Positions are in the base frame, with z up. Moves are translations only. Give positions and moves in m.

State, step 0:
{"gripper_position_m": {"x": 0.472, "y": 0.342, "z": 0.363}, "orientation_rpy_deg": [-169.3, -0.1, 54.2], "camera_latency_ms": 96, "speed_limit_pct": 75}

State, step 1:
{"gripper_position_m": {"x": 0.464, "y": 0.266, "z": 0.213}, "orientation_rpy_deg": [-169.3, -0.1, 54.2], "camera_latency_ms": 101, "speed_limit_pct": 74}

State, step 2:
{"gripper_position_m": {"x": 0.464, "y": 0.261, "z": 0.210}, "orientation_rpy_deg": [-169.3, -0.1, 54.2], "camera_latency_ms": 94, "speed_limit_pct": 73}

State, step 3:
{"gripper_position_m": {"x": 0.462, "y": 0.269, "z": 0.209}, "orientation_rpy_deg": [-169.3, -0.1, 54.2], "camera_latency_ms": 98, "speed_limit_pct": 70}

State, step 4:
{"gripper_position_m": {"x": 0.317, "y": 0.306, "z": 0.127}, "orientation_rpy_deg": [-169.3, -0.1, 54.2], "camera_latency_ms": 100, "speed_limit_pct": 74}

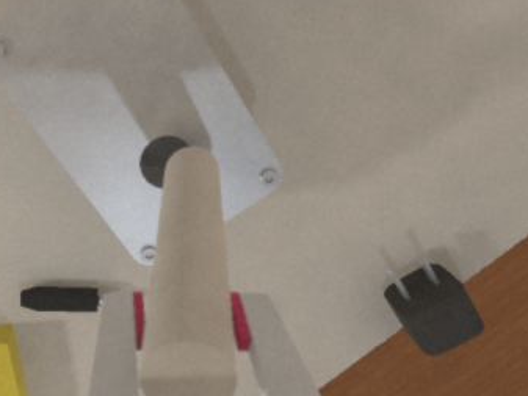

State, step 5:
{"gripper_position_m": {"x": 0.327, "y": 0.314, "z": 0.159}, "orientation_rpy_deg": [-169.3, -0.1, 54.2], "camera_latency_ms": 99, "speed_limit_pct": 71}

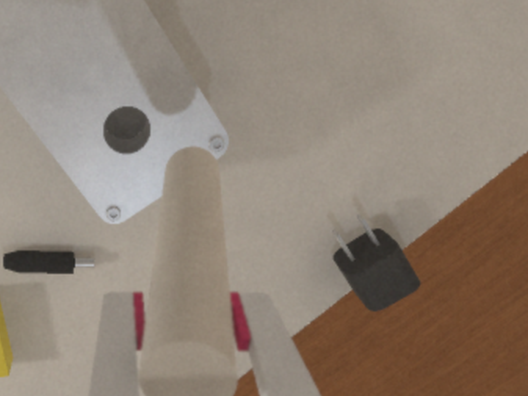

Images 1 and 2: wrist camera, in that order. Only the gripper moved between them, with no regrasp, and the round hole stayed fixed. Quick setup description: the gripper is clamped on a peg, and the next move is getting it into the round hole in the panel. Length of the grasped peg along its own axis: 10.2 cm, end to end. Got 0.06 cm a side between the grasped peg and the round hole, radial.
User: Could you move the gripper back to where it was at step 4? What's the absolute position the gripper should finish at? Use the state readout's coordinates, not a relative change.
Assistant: {"x": 0.317, "y": 0.306, "z": 0.127}

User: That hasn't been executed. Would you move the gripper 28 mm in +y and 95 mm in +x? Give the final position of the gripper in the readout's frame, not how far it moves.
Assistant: {"x": 0.422, "y": 0.342, "z": 0.159}
